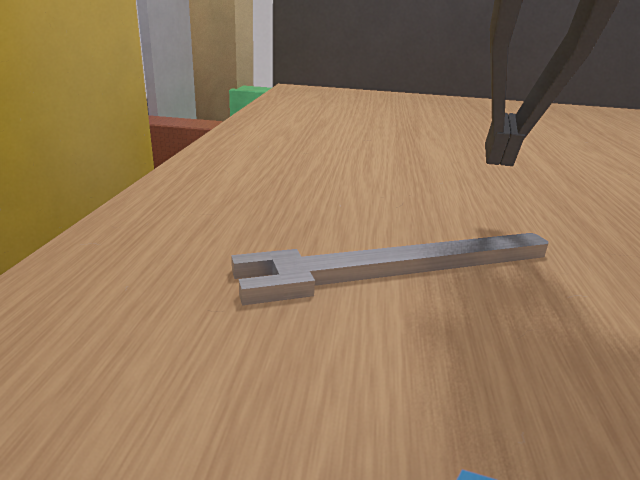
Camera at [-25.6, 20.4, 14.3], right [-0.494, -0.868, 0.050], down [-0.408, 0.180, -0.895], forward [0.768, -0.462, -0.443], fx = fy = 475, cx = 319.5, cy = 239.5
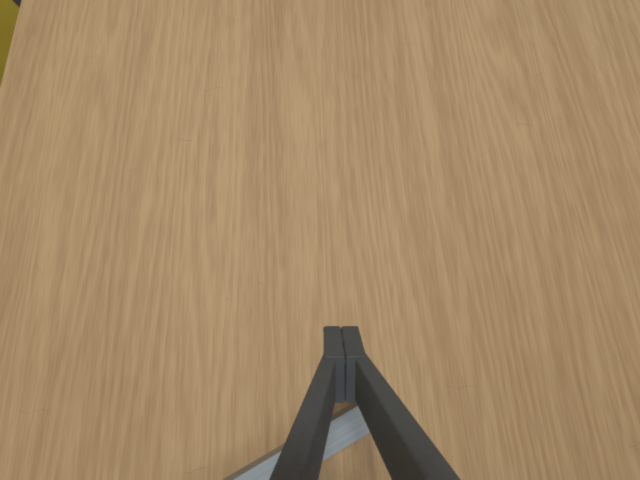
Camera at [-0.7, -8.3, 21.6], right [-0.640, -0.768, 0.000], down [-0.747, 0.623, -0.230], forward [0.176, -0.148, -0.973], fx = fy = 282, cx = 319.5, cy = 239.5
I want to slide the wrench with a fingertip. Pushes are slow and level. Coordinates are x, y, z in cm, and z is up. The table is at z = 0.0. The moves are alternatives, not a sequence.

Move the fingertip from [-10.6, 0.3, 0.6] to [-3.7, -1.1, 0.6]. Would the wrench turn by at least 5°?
Yes.

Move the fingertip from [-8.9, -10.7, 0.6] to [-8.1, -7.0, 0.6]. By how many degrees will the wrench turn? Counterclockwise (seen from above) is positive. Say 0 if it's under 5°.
0
